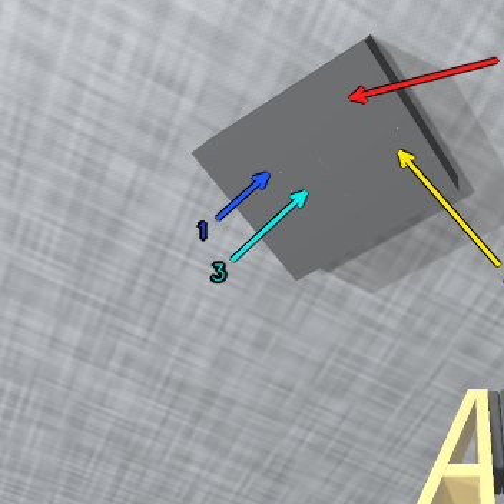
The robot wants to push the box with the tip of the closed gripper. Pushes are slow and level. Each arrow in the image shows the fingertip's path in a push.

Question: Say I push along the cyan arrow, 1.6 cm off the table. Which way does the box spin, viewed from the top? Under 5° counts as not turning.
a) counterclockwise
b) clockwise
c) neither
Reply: c
